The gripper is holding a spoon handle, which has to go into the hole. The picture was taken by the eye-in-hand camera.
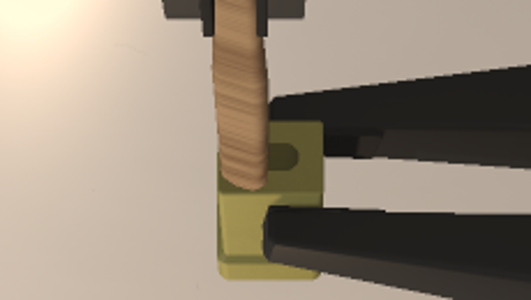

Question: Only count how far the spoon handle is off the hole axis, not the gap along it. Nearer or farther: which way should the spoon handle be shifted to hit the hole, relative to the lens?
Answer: Farther

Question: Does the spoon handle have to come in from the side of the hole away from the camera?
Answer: No

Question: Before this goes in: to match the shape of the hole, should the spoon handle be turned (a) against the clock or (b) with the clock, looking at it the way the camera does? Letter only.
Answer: a

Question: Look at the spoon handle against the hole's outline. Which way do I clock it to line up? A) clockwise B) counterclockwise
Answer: B

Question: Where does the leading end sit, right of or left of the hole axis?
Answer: Left

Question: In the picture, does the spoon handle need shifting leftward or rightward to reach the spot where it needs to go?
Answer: It needs shifting rightward.
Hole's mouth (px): (270, 156)
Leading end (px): (244, 181)
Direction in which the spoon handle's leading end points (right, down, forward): [0.00, 0.27, 0.96]
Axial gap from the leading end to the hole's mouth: 2.3 mm
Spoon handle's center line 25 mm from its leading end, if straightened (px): (242, 127)
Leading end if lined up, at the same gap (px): (270, 152)
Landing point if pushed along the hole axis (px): (245, 186)
